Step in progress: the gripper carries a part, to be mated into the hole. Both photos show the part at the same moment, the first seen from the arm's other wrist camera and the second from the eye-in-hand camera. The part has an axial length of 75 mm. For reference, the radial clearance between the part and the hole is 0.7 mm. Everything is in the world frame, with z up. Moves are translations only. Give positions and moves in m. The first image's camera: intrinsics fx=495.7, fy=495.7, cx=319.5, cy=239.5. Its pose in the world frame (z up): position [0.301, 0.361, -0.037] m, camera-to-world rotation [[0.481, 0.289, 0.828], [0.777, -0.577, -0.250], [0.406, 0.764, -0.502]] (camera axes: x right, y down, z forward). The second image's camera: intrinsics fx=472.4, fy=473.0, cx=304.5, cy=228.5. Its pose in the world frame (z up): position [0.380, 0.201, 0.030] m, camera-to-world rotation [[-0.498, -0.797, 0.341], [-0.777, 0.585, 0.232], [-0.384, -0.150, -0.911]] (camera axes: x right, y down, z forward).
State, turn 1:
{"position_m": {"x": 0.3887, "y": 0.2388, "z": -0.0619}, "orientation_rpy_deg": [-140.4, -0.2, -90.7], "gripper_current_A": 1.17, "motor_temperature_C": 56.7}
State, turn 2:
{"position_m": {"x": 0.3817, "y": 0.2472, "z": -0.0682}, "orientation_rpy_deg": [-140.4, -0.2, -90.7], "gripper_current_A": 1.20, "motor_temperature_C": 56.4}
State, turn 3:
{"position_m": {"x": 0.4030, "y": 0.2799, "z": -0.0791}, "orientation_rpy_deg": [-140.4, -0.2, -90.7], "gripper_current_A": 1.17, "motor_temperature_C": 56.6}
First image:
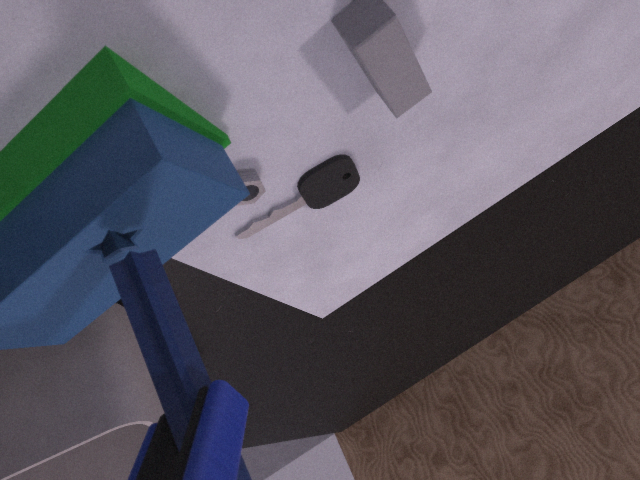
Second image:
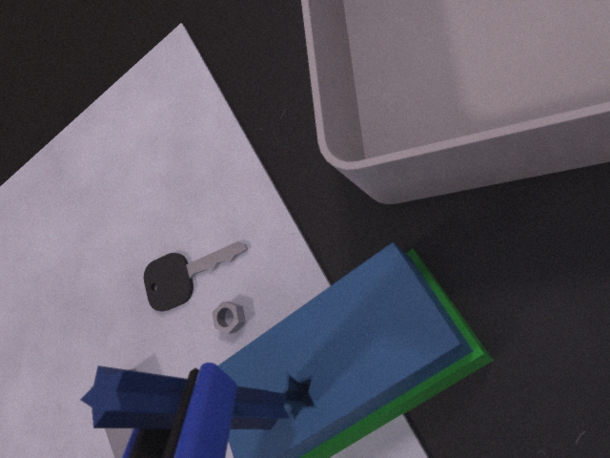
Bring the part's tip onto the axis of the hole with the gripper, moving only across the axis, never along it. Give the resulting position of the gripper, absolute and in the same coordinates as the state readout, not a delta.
{"x": 0.4054, "y": 0.2749, "z": -0.0796}

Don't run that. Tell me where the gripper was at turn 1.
{"x": 0.3887, "y": 0.2388, "z": -0.0619}

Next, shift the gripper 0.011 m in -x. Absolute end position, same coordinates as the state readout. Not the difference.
{"x": 0.3920, "y": 0.2799, "z": -0.0791}
